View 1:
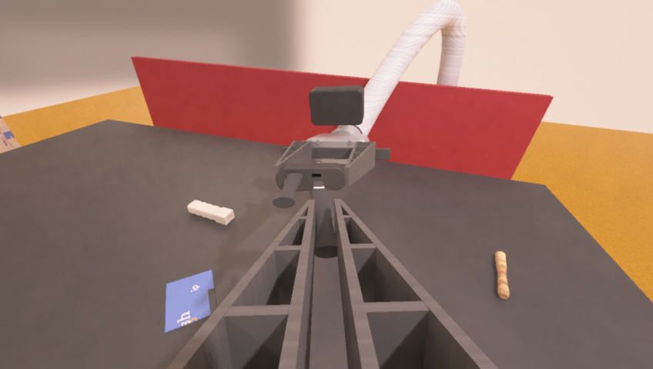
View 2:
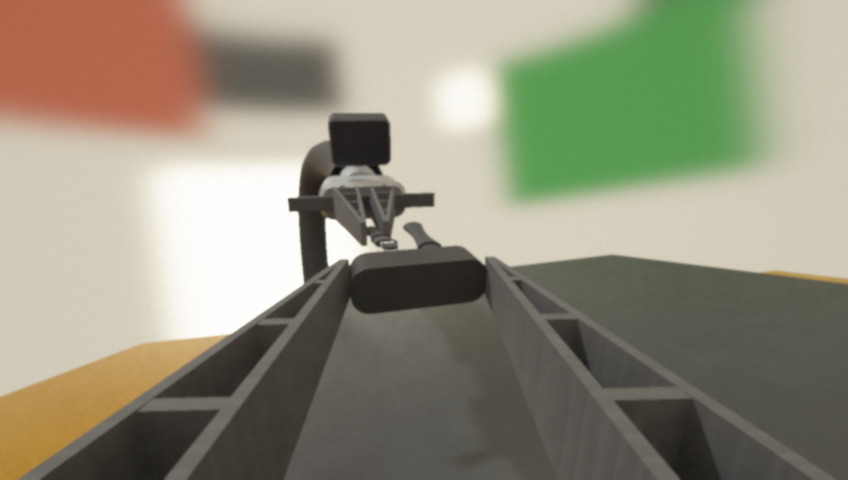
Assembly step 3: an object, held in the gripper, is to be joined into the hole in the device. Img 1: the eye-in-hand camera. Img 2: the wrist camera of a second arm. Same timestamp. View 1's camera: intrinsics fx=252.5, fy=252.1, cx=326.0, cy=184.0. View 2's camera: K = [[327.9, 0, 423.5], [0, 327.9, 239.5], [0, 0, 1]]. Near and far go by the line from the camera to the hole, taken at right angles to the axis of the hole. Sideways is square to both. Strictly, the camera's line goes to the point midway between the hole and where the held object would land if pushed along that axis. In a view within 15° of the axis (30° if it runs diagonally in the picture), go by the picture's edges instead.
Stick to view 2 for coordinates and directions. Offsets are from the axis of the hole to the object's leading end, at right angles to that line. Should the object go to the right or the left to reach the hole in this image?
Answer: The right
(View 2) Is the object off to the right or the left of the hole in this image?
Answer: The left
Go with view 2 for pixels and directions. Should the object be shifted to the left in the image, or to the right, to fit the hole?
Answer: It should be shifted to the right.
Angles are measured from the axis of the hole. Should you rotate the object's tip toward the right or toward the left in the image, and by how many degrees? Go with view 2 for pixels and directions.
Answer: Toward the left, 7°
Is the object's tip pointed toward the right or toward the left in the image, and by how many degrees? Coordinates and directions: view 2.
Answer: Toward the right, 7°
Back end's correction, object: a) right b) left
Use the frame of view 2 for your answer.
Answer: a
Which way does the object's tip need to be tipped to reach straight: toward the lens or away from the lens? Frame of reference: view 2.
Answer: Away from the lens, by 6°.
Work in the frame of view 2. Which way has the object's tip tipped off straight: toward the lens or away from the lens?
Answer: Toward the lens, by 6°.
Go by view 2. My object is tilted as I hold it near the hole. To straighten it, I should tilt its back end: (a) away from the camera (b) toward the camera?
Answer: b
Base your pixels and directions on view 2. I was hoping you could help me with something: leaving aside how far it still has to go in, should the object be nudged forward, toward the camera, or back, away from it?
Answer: back
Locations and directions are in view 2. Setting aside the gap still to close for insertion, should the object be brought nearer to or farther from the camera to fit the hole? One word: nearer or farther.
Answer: farther
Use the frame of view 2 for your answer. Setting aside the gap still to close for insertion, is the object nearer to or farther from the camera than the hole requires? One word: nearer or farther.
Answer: nearer
